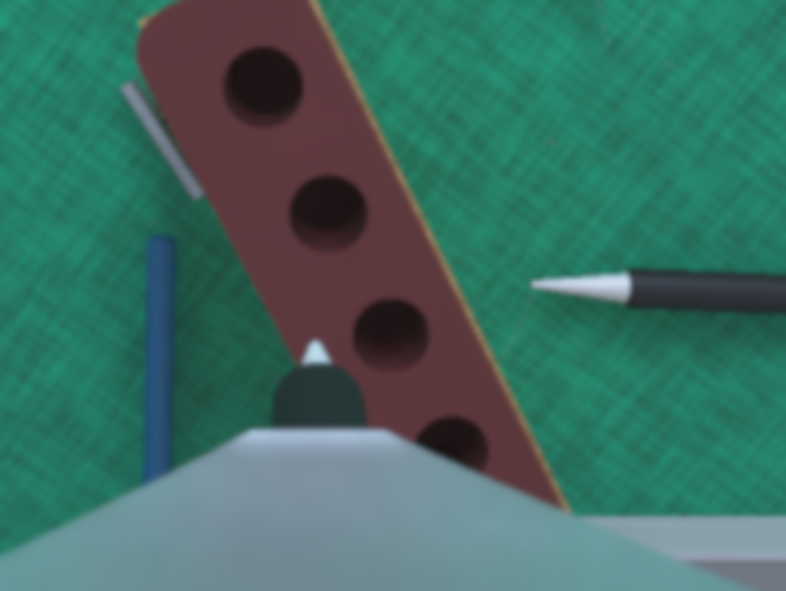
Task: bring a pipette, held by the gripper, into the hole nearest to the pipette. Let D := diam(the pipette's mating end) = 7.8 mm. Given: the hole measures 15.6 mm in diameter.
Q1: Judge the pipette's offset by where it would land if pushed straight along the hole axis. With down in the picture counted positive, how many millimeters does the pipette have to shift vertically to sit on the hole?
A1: -6 mm

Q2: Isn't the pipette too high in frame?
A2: No

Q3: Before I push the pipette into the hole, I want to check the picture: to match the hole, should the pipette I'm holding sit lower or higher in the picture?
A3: higher

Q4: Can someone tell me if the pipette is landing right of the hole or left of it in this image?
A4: It's landing left of it.

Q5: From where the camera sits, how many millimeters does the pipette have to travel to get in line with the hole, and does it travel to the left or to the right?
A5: 4 mm, to the right
